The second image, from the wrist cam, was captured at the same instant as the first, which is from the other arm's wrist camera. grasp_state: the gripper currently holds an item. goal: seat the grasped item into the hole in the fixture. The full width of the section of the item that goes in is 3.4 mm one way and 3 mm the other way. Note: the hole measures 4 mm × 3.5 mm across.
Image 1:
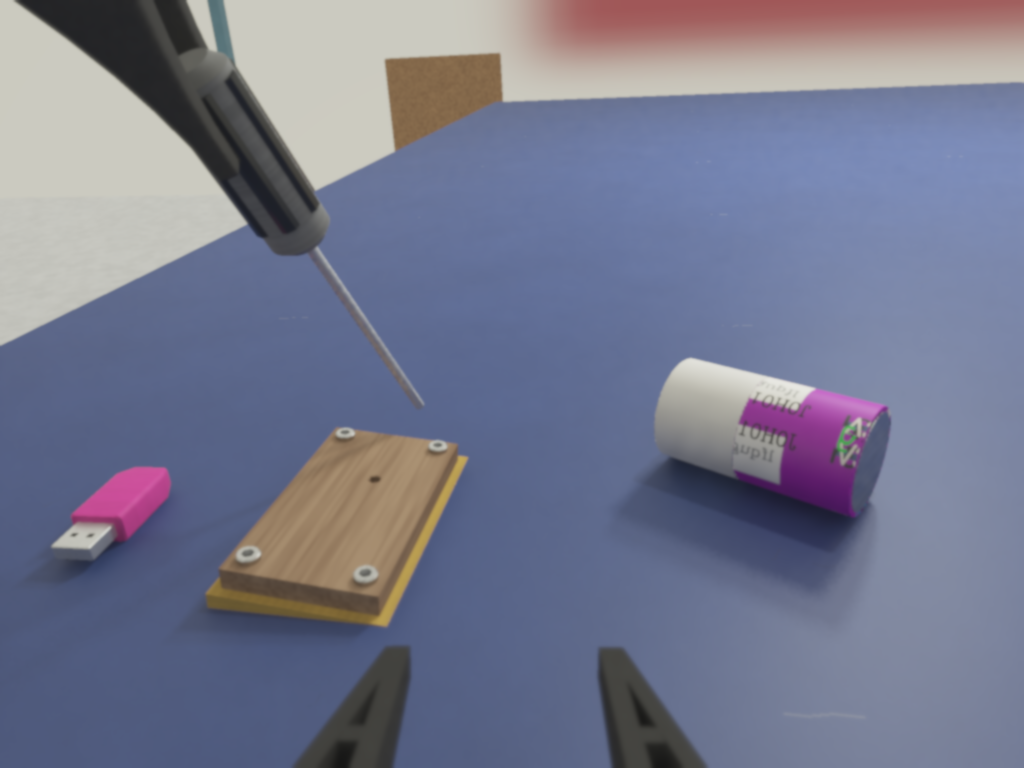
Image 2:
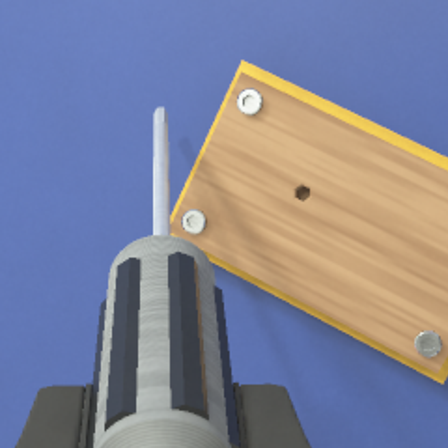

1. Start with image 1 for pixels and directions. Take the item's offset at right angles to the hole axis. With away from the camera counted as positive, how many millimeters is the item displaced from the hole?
37 mm
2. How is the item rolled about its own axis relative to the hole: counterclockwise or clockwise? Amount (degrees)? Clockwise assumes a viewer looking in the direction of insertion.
Can't tell exactly from this view: somewhere between 12° counterclockwise and 45° counterclockwise. I'd look again from closer, or from another side.
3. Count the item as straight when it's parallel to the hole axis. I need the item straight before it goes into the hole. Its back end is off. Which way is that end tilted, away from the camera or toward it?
Toward the camera.
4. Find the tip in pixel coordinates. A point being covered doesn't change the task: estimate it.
[420, 406]
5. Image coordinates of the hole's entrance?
[374, 478]
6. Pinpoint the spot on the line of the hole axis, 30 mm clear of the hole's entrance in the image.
[370, 392]
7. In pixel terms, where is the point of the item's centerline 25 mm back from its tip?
[389, 362]
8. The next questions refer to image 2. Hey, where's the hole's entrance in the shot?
[302, 193]
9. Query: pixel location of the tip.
[160, 113]
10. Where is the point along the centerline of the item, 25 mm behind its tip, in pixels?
[161, 152]
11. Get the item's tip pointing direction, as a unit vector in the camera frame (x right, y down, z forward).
[-0.03, -0.58, 0.81]
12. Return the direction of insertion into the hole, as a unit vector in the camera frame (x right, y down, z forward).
[0.29, -0.16, 0.94]
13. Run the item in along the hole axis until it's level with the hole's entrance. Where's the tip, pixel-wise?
[167, 115]
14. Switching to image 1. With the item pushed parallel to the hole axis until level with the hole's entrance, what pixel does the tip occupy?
[420, 419]
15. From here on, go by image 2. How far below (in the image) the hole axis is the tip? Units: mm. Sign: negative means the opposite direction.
-20
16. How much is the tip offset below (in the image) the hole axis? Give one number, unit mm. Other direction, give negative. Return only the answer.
-20
